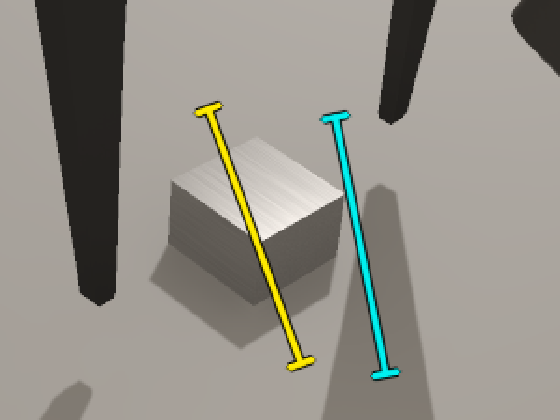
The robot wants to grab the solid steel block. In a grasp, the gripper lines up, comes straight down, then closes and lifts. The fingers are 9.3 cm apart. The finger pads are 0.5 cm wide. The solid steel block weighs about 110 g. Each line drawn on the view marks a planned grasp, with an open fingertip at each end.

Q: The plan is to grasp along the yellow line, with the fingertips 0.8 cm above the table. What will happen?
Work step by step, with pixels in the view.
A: Open fingertips: (208, 109) and (301, 363)
Way in: clear.
The fingers overlap it by 1.1 cm from their tips.
Width at the pads: 3.4 cm
Once gripped, the pads press on it about 20° from head-on.
Weight: about 110 g
Center of mass: (255, 218), 0.1 cm horizontally from the middle of where it's gripped
The pads can hold that.
Answer: It's held firmly, and lifts cleanly.
